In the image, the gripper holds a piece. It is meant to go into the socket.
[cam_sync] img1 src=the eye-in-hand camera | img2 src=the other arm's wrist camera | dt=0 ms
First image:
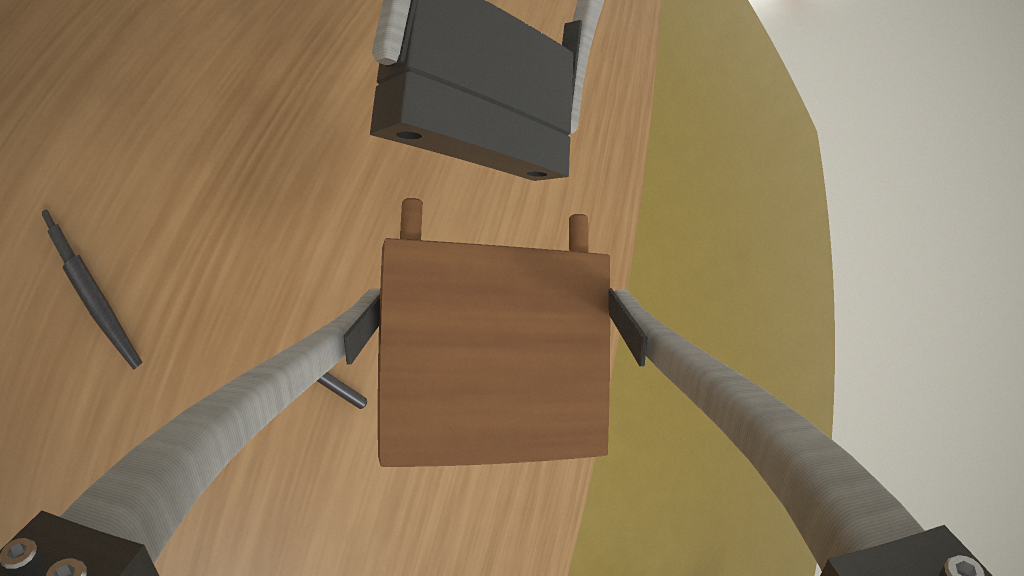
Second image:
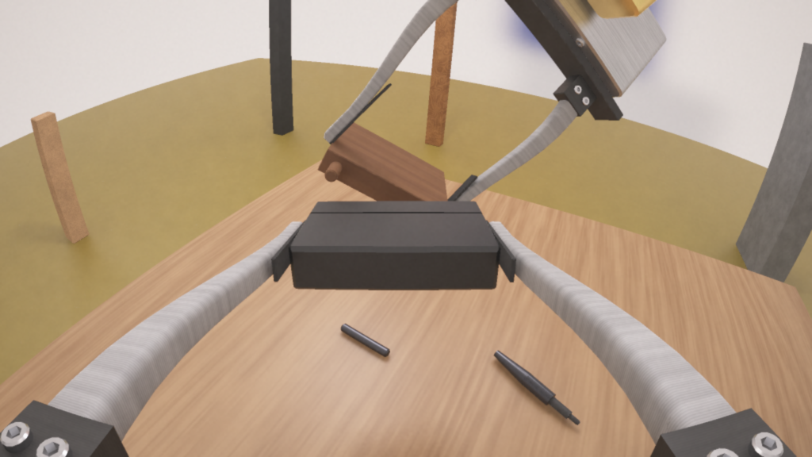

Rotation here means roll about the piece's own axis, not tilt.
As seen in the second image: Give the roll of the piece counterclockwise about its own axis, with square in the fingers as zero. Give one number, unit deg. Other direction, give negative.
17
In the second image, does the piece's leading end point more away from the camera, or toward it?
Toward
